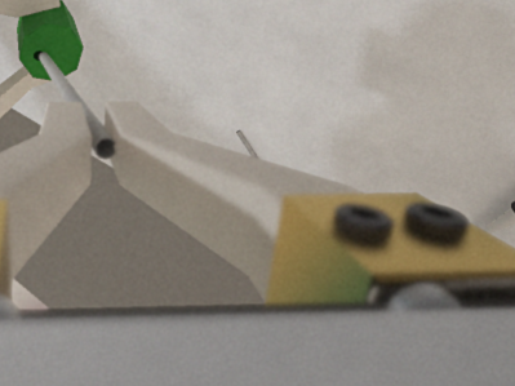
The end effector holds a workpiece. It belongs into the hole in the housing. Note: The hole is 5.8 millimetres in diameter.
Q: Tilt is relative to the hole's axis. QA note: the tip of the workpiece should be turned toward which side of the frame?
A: Right
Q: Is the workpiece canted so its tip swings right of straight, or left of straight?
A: Left
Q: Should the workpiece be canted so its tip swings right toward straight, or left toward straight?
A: Right
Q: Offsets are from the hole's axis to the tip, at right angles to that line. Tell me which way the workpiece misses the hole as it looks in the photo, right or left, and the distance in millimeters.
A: Right, 2 millimeters
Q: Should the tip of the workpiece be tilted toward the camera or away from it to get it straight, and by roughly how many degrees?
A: Toward the camera, 19°
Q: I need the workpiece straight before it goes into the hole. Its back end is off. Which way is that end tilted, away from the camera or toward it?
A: Toward the camera.
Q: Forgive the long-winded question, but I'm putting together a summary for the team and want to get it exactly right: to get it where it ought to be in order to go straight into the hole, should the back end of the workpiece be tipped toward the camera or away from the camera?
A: Away
